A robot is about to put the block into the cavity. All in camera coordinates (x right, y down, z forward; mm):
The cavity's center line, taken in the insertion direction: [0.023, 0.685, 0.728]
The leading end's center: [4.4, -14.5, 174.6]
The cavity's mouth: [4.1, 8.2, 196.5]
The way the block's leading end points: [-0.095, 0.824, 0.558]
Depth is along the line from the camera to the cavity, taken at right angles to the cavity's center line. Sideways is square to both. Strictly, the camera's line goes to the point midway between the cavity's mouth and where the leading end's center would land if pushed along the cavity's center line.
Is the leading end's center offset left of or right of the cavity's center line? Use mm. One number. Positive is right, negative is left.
1.1

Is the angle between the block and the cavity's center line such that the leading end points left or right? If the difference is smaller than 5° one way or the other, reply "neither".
Left

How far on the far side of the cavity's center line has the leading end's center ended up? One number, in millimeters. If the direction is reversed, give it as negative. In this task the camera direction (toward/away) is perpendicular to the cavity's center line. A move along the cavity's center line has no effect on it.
1.5

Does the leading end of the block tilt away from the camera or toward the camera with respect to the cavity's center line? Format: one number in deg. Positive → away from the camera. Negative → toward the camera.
-13
